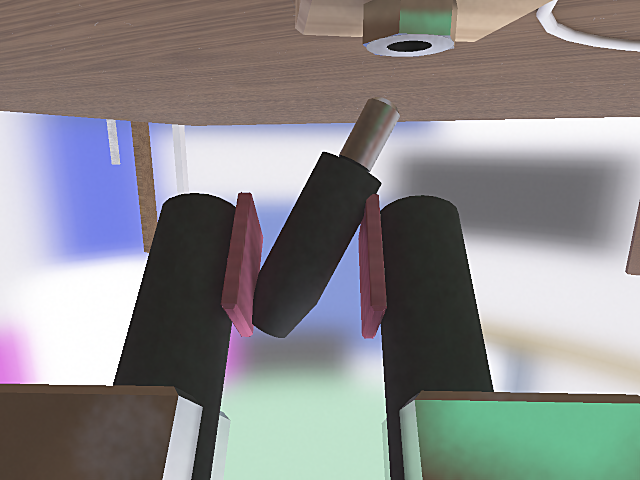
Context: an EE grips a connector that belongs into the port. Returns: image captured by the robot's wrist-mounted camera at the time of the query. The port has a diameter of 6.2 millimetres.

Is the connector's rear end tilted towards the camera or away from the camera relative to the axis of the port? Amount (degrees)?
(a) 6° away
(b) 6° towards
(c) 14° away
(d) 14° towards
d
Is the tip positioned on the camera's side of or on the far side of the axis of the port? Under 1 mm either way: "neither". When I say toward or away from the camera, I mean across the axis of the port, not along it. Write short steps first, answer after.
Tip at [386, 103], port at [409, 46]
Gap along the axis ≈ 7.4 mm
Pushed straight in, it lands at [388, 51]
Its miss has a component of 4.2 px away from the camera
Scale that way ≈ 1.74 px/mm
Offset = 4.2 / 1.74 = 2.4 mm
Answer: far side
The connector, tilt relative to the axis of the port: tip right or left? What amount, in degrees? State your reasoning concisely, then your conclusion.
Tip at [386, 103]
30 mm back along its center line: [294, 276]
If it were straight, that would be at [377, 289]
The difference has a component of 78.2 px left
At about 6.07 px/mm, that's 78.2 / 6.07 = 12.9 mm
Its rear end leans asin(12.9 / 30) = 25° that way, so its tip points right
Answer: right, 25°
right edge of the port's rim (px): [432, 45]
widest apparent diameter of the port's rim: 45 px
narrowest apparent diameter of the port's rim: 11 px
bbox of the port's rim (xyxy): [386, 40, 432, 51]
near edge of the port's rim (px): [410, 40]
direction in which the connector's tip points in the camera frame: [0.47, -0.88, -0.07]
